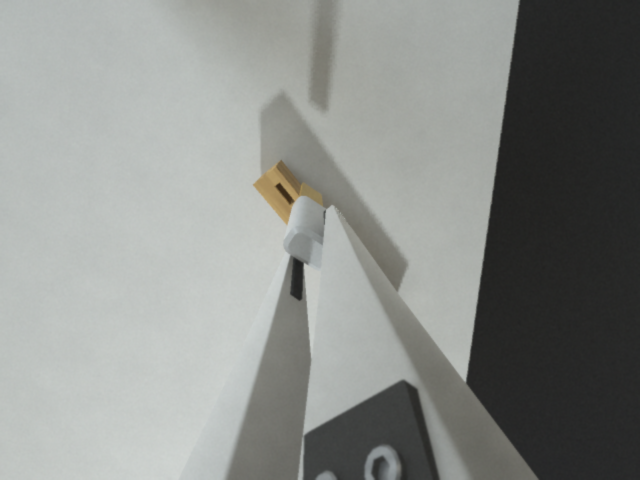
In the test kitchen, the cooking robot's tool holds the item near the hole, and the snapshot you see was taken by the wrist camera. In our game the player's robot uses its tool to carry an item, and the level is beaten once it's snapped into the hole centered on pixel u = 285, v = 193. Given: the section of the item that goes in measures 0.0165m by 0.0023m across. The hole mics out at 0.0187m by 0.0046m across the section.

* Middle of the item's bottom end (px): (311, 188)
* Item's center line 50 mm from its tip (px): (311, 203)
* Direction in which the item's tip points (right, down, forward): [-0.03, -0.34, 0.94]
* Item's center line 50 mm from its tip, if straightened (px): (311, 204)
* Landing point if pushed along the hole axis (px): (311, 187)
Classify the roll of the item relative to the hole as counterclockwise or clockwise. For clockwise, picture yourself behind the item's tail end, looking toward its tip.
Counterclockwise
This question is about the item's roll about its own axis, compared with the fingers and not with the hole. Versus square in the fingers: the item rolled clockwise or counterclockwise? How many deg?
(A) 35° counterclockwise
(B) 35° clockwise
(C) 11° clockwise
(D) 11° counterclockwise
D
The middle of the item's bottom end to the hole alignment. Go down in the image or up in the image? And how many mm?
Down, 4.6 mm
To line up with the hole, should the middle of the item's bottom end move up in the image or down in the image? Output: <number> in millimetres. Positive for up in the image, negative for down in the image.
-4.6
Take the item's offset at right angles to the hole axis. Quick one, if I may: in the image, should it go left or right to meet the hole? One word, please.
left
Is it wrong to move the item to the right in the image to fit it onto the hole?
Yes
